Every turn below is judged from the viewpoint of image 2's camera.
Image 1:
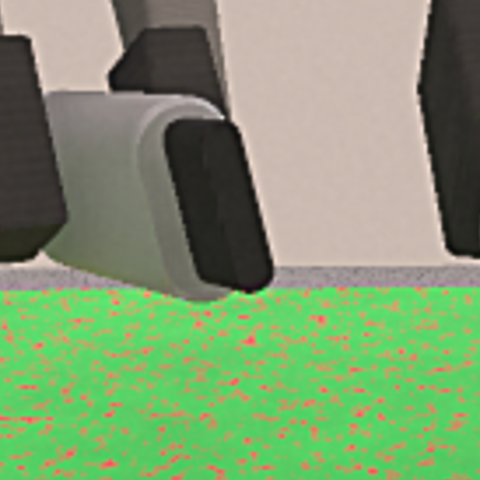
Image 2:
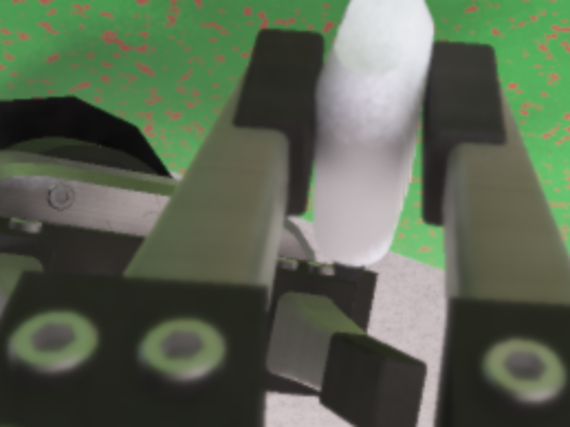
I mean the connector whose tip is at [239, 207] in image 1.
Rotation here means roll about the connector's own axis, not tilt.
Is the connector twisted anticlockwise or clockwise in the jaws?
clockwise
